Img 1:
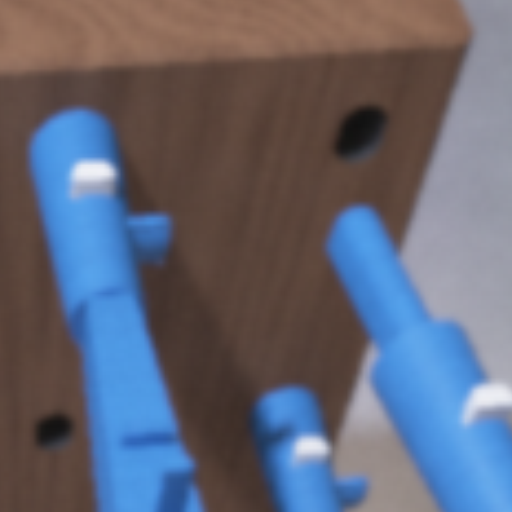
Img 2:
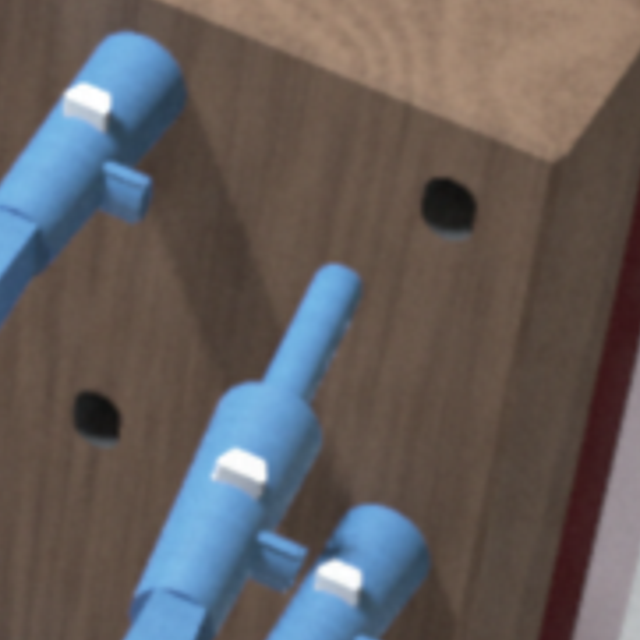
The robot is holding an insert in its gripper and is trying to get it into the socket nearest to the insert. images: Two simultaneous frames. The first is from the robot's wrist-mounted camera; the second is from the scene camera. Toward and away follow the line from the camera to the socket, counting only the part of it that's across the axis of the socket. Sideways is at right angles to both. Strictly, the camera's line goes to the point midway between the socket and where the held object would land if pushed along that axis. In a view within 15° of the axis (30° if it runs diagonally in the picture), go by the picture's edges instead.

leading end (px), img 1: (350, 231)
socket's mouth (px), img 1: (360, 134)
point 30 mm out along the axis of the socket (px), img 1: (455, 395)
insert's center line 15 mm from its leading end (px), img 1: (419, 363)
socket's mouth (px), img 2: (448, 208)
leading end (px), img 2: (337, 290)
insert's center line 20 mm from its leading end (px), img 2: (243, 479)
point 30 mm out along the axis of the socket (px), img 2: (260, 469)
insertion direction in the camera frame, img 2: [0.53, -0.63, 0.56]
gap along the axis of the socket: 11 mm
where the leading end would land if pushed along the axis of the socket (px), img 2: (405, 198)
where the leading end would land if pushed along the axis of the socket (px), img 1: (320, 143)

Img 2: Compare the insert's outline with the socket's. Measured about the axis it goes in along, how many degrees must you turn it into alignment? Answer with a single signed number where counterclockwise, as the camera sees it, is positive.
+8 degrees

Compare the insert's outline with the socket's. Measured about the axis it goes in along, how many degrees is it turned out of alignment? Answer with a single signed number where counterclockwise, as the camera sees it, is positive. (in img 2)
-8 degrees

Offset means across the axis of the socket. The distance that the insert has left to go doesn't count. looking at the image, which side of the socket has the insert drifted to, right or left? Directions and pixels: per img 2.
left

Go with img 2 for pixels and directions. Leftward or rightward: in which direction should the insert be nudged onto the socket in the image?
Rightward

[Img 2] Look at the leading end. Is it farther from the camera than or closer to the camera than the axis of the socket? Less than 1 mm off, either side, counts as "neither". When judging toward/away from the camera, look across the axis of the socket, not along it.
farther

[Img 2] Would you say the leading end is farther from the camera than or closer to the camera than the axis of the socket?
farther

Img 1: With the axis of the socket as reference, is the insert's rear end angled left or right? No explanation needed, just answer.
right

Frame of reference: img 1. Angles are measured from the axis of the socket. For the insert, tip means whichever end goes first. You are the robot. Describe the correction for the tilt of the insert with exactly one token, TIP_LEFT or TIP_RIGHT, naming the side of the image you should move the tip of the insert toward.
TIP_RIGHT
